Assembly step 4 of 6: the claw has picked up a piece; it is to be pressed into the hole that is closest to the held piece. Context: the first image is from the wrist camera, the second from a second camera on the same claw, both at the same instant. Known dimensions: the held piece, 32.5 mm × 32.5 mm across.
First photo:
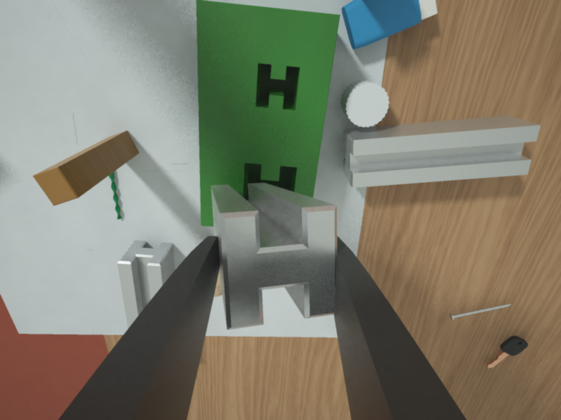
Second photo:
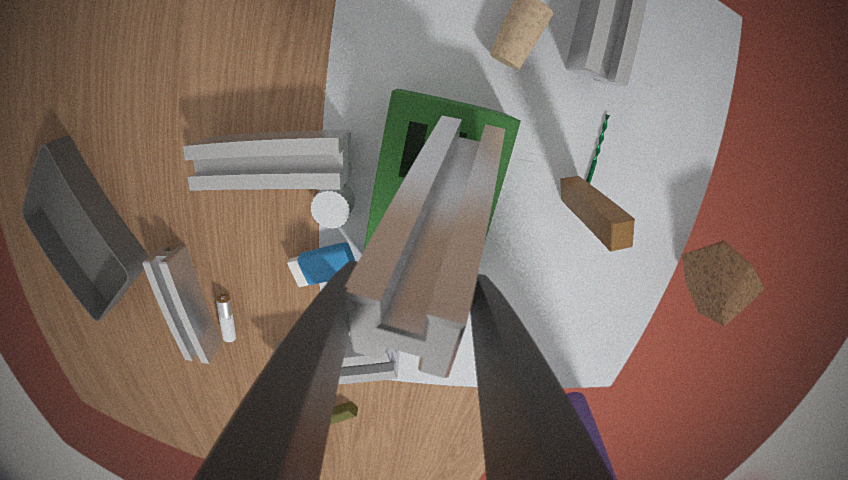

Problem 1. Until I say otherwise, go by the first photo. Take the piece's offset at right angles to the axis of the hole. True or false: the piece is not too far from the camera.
False
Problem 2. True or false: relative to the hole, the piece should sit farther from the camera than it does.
False
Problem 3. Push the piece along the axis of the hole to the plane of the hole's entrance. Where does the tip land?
[241, 201]
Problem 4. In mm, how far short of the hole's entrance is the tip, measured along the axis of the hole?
12.5 mm
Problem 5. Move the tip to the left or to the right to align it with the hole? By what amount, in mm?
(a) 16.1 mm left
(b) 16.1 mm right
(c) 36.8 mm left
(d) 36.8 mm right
b
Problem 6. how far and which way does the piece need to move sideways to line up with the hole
16.1 mm right
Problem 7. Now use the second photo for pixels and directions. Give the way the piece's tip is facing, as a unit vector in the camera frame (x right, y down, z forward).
[0.26, -0.66, 0.71]
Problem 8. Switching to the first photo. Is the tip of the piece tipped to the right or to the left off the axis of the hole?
left
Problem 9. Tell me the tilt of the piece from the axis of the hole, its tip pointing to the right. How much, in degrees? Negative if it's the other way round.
-9.4
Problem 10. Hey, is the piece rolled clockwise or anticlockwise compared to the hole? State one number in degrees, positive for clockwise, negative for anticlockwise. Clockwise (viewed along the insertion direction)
-5.2
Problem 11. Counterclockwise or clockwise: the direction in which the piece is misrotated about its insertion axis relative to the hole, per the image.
counterclockwise
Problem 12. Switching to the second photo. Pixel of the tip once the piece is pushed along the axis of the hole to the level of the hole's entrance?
[466, 144]
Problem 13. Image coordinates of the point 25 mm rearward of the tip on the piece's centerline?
[460, 172]
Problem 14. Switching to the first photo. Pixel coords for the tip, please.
[239, 210]
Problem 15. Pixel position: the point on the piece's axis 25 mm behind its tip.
[244, 216]
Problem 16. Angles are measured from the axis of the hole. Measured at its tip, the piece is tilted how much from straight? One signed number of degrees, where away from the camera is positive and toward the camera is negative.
+20.3°
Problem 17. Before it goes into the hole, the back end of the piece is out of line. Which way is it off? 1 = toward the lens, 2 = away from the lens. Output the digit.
1
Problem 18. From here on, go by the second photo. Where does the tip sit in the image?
[469, 148]
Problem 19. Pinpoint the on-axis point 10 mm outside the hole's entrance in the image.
[432, 158]
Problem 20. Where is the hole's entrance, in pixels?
[432, 154]
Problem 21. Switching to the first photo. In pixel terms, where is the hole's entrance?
[268, 189]
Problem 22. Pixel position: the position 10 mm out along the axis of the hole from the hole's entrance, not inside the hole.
[268, 195]
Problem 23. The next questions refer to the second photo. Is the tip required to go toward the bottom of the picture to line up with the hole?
yes
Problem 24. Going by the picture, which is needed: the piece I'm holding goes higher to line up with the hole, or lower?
lower
